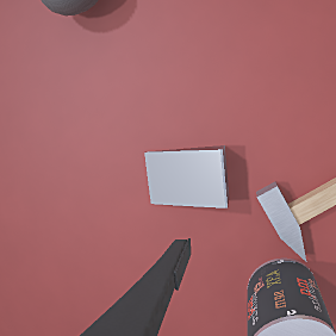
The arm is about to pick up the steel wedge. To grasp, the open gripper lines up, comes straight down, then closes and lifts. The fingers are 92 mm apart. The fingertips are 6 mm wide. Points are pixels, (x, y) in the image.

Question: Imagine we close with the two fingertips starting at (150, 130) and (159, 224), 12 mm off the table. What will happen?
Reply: The fingers miss it, and close on air.
